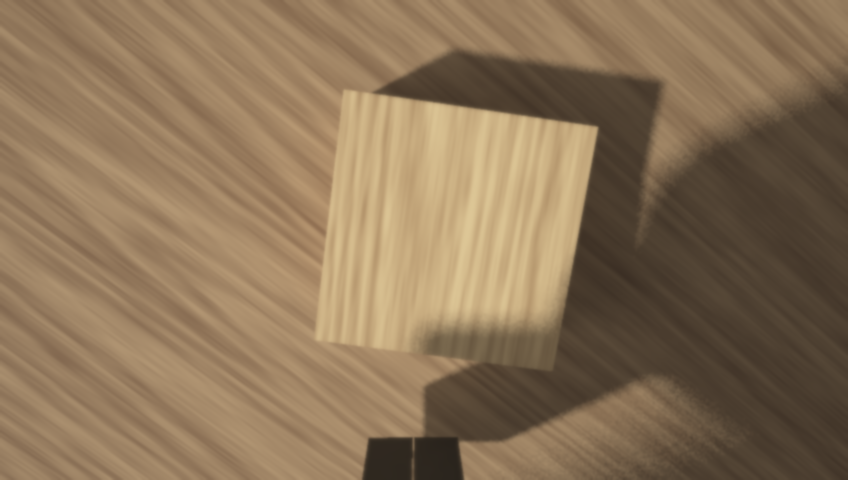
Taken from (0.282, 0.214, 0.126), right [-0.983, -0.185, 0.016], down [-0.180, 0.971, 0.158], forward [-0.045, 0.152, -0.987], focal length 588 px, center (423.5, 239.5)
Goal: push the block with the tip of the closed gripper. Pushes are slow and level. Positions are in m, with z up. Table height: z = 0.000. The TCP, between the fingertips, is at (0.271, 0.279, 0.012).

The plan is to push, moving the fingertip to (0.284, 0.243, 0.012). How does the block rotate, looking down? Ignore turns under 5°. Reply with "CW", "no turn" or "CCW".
CW

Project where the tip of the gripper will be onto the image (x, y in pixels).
(377, 289)

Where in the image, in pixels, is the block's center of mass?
(448, 227)
